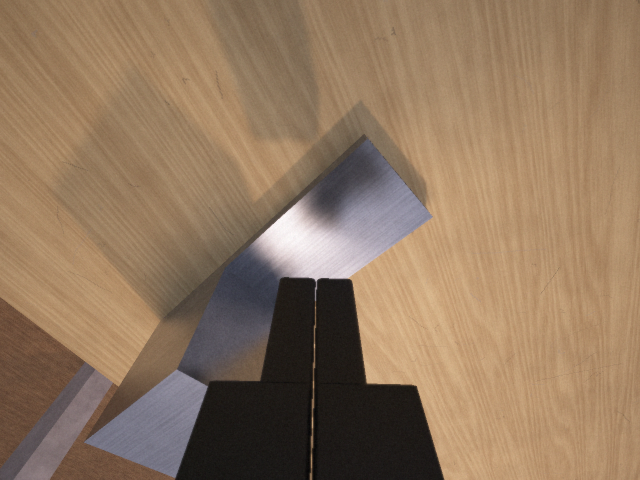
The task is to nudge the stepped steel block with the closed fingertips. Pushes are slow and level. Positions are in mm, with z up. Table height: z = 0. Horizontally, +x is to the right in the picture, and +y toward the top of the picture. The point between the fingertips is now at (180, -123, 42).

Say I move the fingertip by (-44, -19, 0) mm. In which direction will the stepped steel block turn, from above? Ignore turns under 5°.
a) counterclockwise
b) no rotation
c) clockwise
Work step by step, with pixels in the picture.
The push goes from (315, 293) to (207, 330).
In the picture, it goes mostly left.
The center of mass is at (225, 341). Projected to the push's height, it's at (217, 366).
The push's line passes above the center of mass.
Pushing left, above the center of mass, turns it counterclockwise.
Answer: a

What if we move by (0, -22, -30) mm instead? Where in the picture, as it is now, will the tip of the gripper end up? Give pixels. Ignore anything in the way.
(317, 287)

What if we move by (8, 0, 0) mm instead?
(337, 293)

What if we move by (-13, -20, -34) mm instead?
(291, 280)

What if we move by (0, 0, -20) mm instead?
(316, 263)
